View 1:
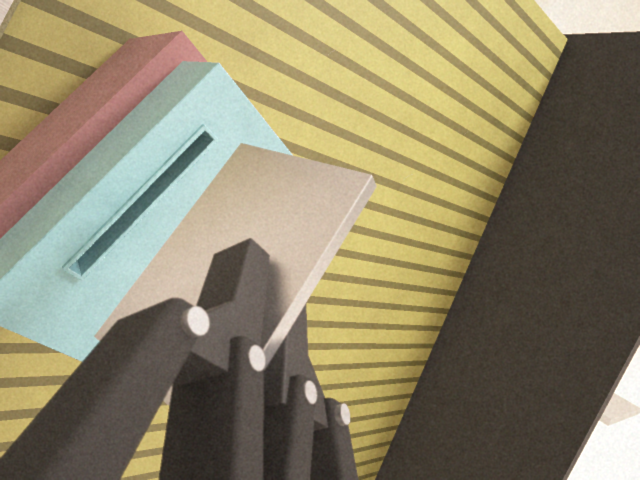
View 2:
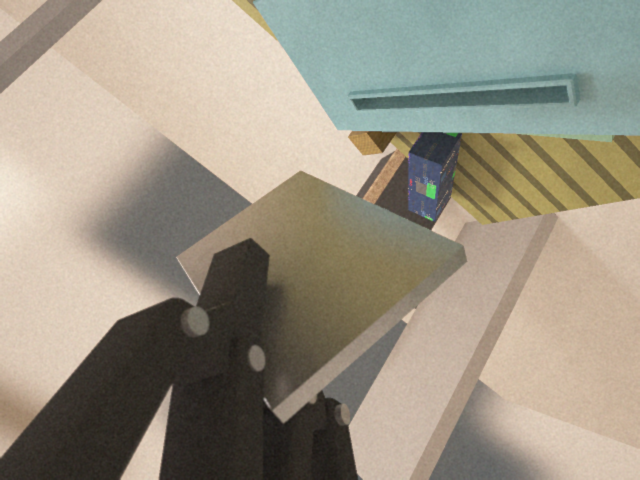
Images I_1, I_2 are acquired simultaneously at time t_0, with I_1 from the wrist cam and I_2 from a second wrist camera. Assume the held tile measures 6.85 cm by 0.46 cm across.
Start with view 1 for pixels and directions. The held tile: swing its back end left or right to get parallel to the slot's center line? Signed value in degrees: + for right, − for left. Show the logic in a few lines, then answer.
Leading end at (178, 235)
30 mm back along its center line: (247, 270)
If it were straight, that would be at (214, 278)
The difference has a component of 36.4 px right
At about 4.03 px/mm, that's 36.4 / 4.03 = 9.0 mm
Its back end leans asin(9.0 / 30) = 17° that way, so its leading end points left
=> -17
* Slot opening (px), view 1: (144, 201)
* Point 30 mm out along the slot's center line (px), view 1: (166, 228)
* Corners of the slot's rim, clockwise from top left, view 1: (205, 130), (214, 139), (81, 276), (68, 268)
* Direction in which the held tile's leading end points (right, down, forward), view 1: [-0.77, -0.30, 0.56]
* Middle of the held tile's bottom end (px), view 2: (365, 204)
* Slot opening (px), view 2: (438, 101)
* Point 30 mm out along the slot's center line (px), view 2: (387, 177)
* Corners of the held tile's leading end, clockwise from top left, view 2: (300, 169), (464, 245), (468, 261), (306, 181)
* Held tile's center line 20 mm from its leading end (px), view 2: (307, 248)
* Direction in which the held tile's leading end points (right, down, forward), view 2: [0.77, -0.59, 0.24]
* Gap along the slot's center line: 39.8 mm
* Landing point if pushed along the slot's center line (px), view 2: (434, 101)
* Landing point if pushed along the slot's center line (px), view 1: (147, 198)
